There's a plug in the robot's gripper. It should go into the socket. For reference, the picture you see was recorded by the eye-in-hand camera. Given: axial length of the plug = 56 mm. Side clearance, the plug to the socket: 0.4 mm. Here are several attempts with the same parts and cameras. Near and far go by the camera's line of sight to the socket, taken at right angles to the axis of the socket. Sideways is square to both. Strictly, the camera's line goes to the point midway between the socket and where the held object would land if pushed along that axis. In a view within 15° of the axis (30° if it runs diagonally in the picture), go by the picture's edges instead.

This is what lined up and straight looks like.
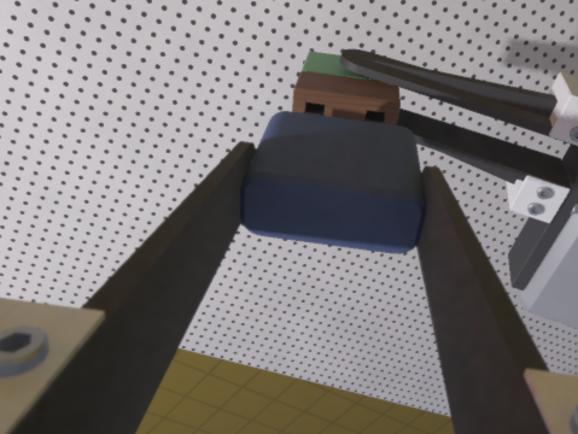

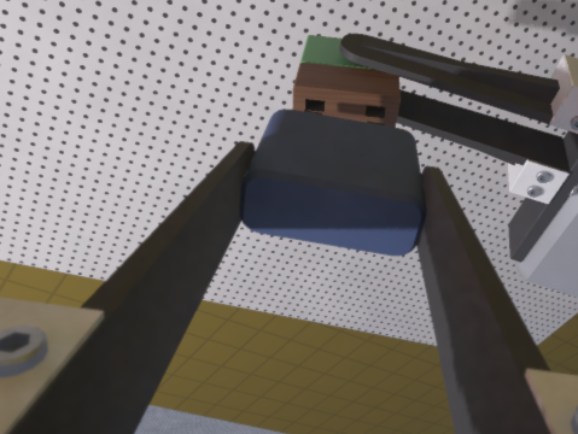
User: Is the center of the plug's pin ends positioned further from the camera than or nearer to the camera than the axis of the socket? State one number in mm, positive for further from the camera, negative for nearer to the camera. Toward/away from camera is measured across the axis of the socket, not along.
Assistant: -0.1
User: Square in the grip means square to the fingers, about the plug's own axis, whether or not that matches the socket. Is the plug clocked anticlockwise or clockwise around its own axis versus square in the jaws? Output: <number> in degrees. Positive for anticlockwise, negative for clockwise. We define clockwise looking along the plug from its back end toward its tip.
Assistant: -3
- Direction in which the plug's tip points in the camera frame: [0.07, -0.49, 0.87]

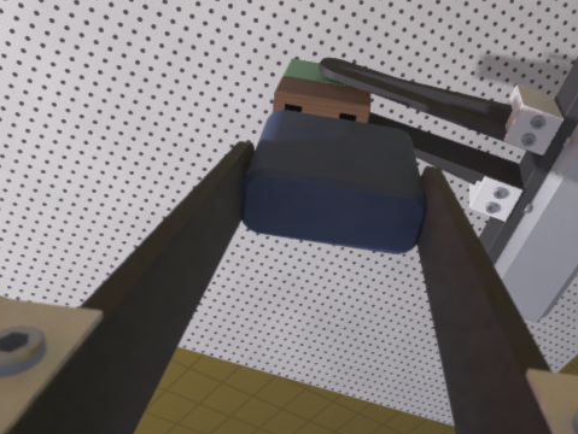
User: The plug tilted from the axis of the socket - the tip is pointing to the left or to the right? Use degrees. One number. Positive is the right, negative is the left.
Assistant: -2
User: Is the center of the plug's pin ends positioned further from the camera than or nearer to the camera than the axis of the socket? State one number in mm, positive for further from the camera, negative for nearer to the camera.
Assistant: -8.4
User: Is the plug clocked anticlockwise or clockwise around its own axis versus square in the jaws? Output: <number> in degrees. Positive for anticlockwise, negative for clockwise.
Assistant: -3
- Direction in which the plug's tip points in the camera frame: [0.03, -0.48, 0.88]

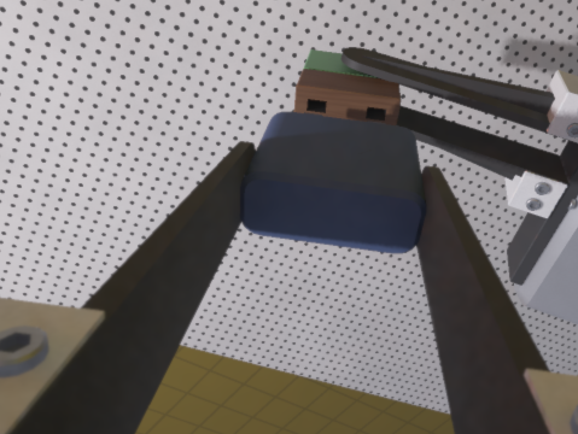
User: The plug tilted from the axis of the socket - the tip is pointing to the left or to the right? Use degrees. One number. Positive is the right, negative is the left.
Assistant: 0
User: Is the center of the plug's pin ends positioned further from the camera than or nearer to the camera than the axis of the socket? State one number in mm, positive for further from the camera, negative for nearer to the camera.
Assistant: 0.0
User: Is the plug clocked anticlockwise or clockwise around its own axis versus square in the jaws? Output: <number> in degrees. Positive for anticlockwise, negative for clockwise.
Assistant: 0
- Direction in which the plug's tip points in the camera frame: [0.07, -0.49, 0.87]

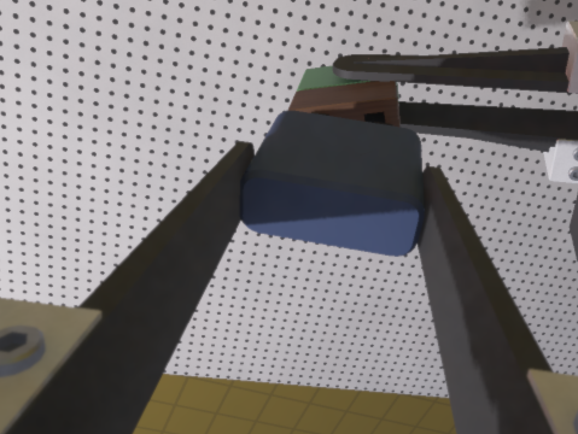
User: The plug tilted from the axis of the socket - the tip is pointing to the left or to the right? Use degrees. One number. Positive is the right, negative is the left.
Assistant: +2
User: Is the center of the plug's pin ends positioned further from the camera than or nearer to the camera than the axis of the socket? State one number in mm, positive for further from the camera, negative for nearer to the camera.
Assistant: -0.9
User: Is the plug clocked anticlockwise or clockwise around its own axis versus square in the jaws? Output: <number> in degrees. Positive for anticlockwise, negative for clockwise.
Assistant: 0
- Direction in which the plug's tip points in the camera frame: [0.13, -0.49, 0.86]

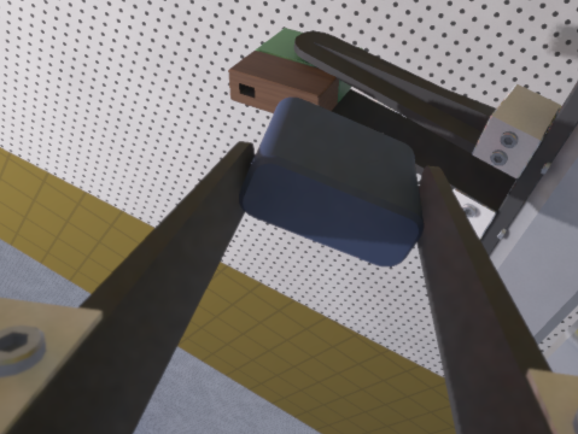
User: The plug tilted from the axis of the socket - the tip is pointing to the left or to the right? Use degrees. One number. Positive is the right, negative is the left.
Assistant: -11
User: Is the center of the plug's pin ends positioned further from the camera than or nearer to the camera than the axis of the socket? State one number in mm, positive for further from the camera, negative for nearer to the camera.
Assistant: -19.6
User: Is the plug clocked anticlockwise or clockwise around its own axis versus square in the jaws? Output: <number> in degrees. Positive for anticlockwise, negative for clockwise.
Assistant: -17
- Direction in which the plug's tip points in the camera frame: [0.07, -0.49, 0.87]

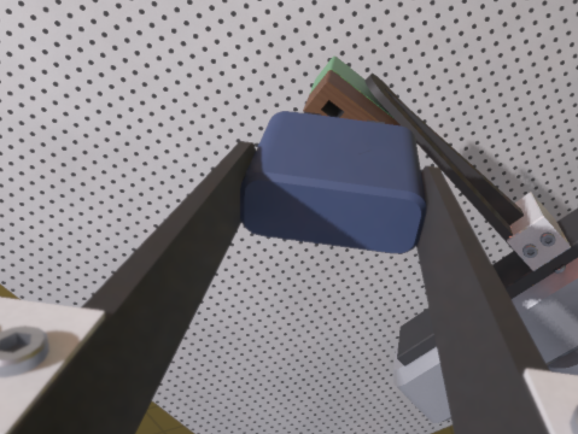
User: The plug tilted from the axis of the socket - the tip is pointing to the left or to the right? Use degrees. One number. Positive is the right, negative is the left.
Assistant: 0
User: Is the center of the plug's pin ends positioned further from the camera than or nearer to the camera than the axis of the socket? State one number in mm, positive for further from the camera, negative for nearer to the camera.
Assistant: -3.0
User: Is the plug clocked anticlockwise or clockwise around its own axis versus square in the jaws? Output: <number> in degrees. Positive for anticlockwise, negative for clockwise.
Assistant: 0
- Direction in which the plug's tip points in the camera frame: [0.07, -0.49, 0.87]
